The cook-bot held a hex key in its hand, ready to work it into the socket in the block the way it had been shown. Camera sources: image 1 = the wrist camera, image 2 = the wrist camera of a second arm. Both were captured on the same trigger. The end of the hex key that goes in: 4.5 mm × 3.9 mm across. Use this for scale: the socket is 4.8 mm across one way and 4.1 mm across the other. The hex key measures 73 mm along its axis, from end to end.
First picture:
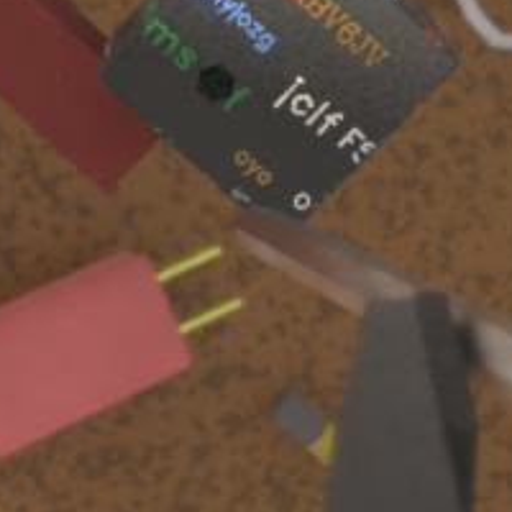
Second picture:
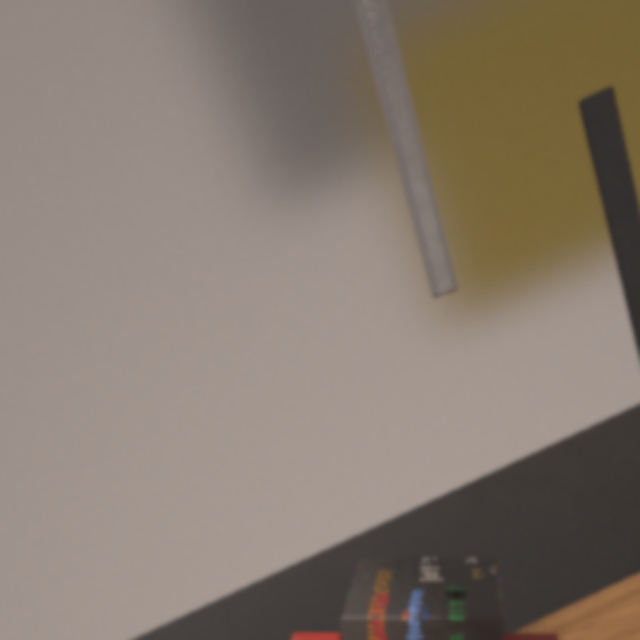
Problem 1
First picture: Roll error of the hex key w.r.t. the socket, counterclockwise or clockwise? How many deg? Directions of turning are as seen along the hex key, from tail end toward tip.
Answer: clockwise, 22°

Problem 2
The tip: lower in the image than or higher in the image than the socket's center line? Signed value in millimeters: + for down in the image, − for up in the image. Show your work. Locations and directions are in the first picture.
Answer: Tip at (257, 227), socket at (215, 83)
Gap along the axis ≈ 51.8 mm
Pushed straight in, it lands at (246, 93)
Its miss has a component of 10.1 px down in the image
Scale that way ≈ 8.33 px/mm
Offset = 10.1 / 8.33 = 1.2 mm
=> 1.2

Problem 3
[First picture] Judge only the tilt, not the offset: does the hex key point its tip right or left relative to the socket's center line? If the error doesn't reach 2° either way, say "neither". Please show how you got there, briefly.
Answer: Tip at (257, 227)
50 mm back along its center line: (446, 327)
If it were straight, that would be at (275, 462)
The difference has a component of 170.6 px right
At about 15.57 px/mm, that's 170.6 / 15.57 = 11.0 mm
Its tail end leans asin(11.0 / 50) = 13° that way, so its tip points left
=> left

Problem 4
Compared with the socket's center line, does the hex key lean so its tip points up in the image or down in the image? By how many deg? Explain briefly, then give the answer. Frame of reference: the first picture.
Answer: Tip at (257, 227)
50 mm back along its center line: (446, 327)
If it were straight, that would be at (275, 462)
The difference has a component of 122.7 px up in the image
At about 14.42 px/mm, that's 122.7 / 14.42 = 8.5 mm
Its tail end leans asin(8.5 / 50) = 10° that way, so its tip points down in the image
=> down, 10°
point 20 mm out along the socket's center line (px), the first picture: (216, 126)
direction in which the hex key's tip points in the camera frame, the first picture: [-0.23, -0.13, 0.96]
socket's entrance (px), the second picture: (455, 593)
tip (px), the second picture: (445, 294)
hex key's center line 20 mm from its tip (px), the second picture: (407, 146)
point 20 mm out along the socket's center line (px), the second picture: (455, 494)
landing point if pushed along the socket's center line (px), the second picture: (447, 586)

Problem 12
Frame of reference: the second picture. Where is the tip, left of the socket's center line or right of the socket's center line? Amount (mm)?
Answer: left, 1.6 mm

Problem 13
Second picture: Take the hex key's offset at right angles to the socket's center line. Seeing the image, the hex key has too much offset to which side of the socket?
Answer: The left
